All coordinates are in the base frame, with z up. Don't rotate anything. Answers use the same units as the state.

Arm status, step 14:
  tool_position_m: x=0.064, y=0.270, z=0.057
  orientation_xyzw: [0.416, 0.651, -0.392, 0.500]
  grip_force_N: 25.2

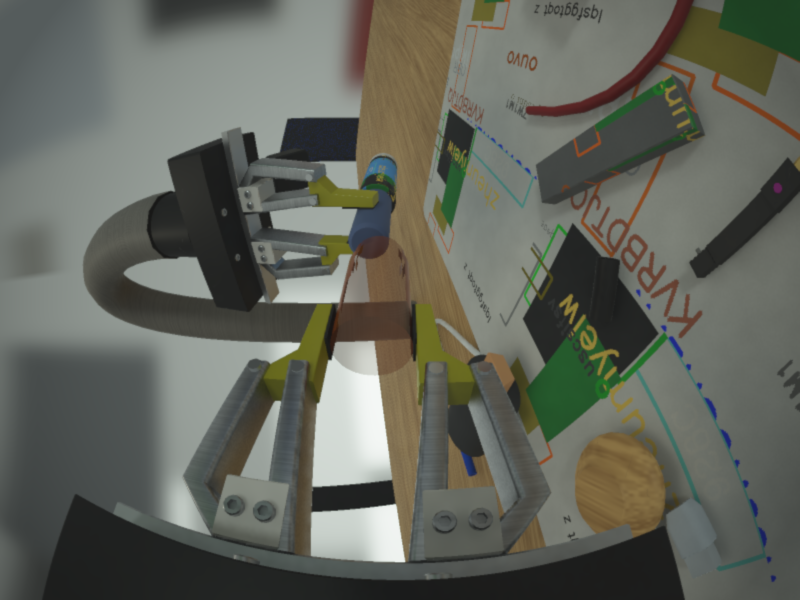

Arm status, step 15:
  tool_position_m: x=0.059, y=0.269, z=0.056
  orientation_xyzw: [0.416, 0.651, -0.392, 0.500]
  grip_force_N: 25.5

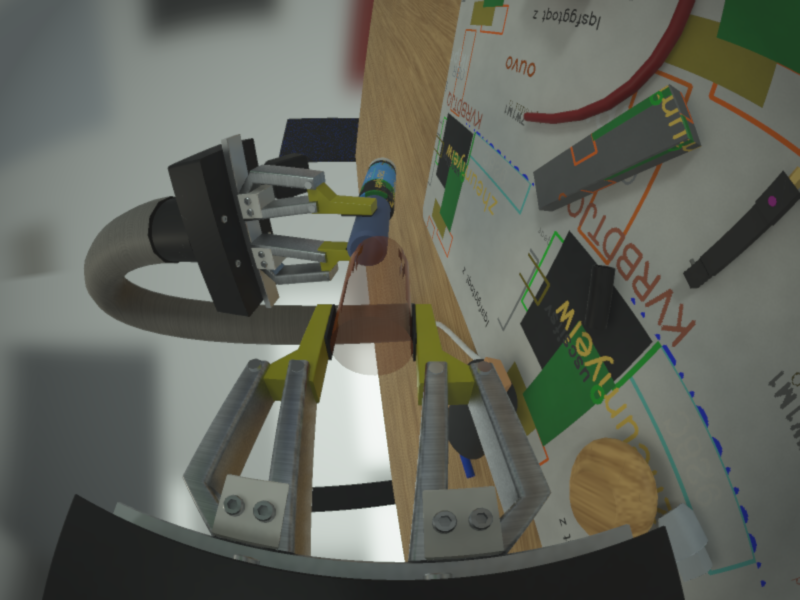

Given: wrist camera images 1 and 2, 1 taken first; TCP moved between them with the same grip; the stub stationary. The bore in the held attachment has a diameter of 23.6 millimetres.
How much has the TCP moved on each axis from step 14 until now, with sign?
x=-0.005, y=-0.001, z=-0.001
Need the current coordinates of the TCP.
x=0.059, y=0.269, z=0.056
